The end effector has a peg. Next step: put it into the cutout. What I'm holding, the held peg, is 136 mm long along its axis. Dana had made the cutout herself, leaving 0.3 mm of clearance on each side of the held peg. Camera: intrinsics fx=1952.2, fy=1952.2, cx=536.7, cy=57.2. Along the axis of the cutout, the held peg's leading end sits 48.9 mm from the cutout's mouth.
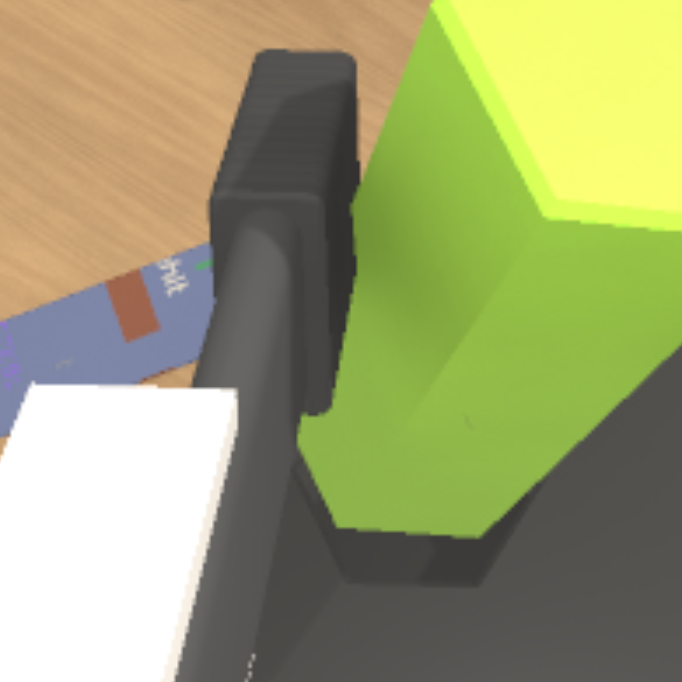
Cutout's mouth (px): [418, 472]

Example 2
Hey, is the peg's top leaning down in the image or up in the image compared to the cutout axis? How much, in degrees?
1° down

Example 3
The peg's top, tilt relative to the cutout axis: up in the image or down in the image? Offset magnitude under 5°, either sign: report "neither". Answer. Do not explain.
neither
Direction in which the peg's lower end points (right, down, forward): [-0.22, 0.40, 0.89]
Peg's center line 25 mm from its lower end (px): [443, 368]
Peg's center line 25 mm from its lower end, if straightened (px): [404, 362]
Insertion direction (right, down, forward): [0.00, 0.43, 0.90]
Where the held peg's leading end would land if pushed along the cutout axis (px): [430, 489]

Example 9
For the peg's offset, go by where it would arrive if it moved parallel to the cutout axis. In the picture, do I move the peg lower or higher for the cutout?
Move it higher in the picture.

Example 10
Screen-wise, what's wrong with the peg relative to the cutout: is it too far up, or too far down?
It's too far down on the screen.

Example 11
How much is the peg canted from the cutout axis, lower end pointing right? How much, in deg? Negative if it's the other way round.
-12

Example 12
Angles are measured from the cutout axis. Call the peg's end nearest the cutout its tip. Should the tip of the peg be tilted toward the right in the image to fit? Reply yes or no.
yes

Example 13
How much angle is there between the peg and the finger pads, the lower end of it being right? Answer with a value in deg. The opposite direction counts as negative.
-12

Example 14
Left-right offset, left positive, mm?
-2.0 mm

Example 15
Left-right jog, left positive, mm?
2.0 mm
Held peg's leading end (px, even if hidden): [414, 412]
